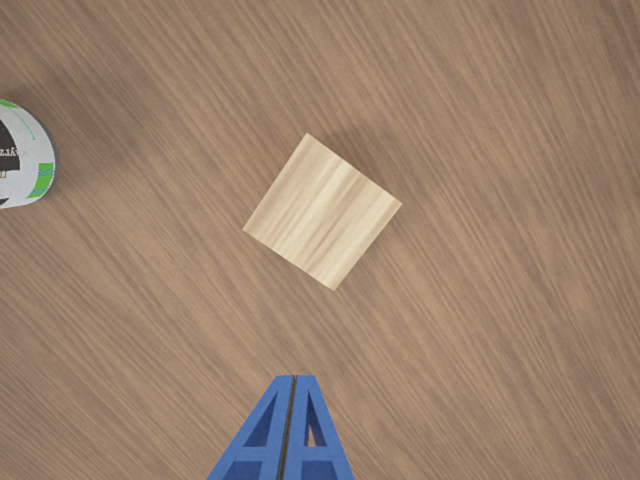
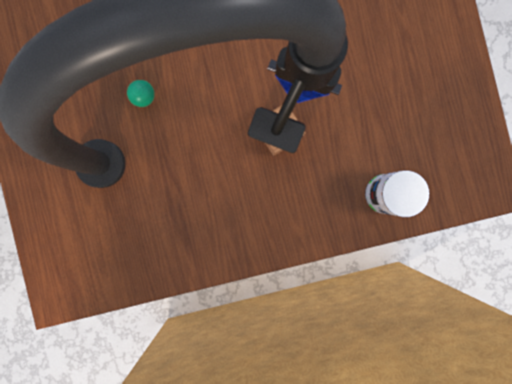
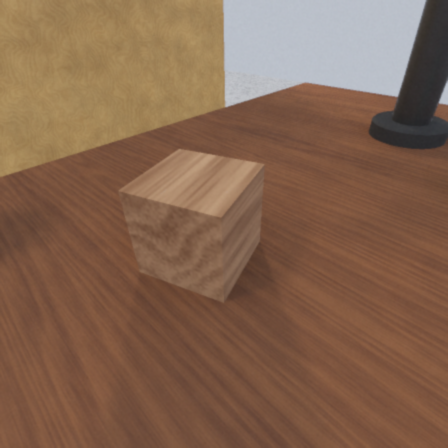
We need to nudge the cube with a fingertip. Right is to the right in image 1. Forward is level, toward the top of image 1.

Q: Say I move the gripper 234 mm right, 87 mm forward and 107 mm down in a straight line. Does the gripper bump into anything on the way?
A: No
